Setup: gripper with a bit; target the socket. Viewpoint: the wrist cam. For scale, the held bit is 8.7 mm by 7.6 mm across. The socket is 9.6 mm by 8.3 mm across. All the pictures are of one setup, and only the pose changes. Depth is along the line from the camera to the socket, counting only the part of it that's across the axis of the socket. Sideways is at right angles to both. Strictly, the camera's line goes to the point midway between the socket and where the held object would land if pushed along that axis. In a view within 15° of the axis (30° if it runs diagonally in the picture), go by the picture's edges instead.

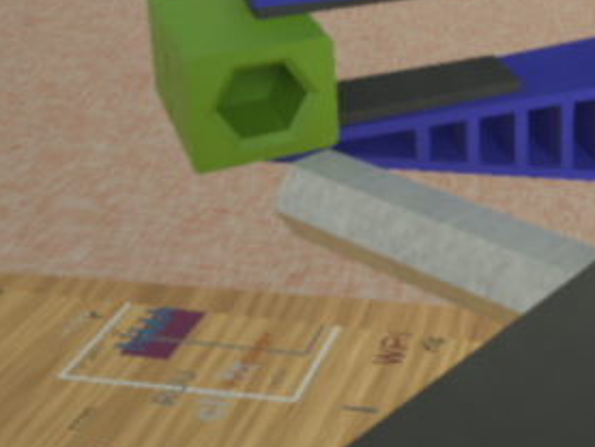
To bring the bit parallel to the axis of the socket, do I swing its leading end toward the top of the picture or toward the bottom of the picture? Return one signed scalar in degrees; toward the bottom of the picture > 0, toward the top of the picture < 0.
-1

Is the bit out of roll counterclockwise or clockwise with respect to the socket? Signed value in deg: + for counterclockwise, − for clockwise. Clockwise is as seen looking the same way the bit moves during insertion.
-1

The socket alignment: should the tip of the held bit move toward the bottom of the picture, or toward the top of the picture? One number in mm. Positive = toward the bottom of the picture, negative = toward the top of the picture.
-2.2

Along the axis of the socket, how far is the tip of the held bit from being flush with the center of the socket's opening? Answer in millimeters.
17.1 mm

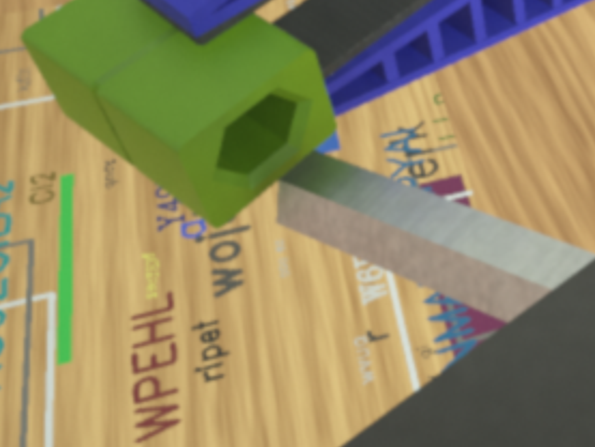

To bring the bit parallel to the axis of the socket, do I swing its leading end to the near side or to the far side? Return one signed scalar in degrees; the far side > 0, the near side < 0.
-16

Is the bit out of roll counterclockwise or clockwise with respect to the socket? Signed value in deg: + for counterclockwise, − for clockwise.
-2

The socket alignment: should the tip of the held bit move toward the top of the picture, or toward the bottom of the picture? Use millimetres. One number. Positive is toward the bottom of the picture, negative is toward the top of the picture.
-1.5

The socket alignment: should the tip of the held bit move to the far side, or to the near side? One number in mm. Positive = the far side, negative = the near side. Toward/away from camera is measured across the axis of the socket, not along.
-5.0

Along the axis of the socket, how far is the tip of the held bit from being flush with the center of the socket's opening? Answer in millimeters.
4.3 mm

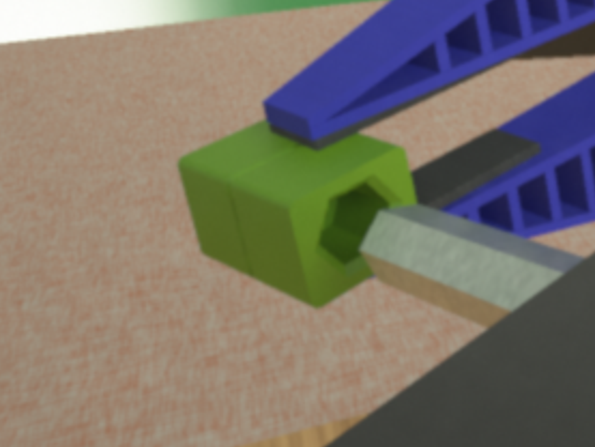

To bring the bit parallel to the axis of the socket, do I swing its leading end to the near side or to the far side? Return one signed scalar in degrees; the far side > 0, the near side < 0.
-11

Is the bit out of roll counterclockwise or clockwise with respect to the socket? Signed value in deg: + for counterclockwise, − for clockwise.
-17

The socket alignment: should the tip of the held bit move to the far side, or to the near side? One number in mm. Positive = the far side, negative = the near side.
2.2

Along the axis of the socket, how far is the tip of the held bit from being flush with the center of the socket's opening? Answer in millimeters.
9.2 mm
